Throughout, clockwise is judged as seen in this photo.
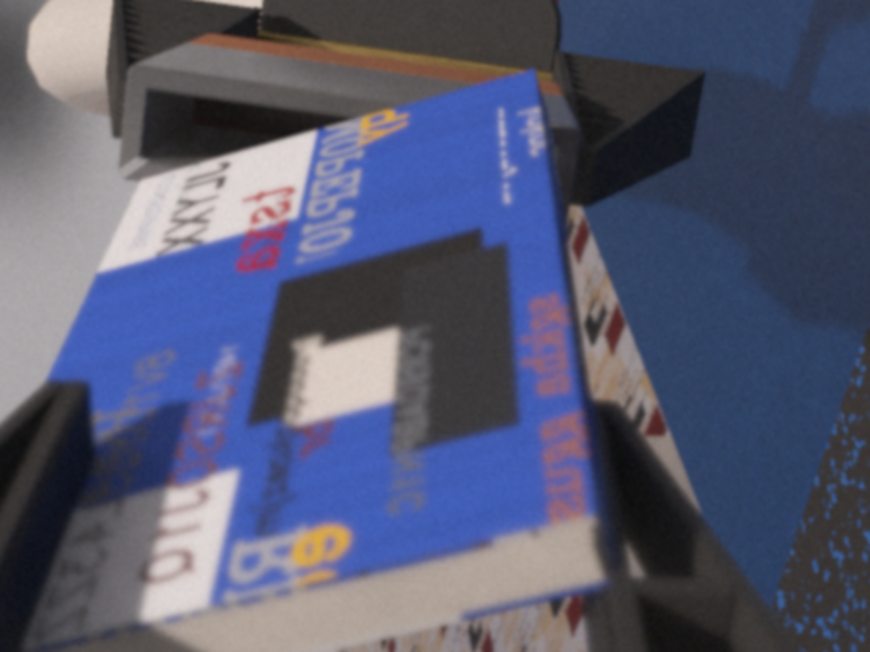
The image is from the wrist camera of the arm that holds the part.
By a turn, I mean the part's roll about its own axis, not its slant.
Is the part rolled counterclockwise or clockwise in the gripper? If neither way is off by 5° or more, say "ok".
Counterclockwise

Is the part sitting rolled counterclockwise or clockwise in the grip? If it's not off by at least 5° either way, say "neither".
Counterclockwise
